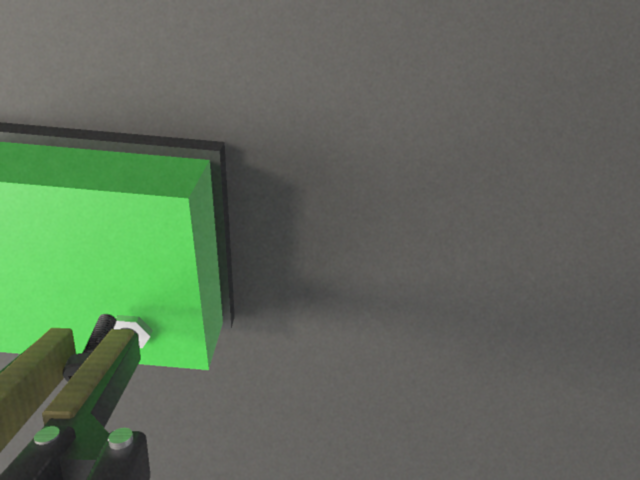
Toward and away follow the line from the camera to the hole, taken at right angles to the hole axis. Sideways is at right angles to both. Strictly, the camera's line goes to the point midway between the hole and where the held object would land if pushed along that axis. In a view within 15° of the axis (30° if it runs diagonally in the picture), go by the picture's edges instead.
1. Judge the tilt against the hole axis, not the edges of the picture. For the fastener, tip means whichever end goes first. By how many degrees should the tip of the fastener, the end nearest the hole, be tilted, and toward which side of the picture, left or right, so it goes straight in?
5° to the right
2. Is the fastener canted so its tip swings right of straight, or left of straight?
Left
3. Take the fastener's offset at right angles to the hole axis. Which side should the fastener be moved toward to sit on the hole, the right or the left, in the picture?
right
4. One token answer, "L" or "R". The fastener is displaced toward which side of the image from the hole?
L
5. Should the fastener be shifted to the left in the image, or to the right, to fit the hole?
It should be shifted to the right.
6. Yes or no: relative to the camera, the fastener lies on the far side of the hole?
No
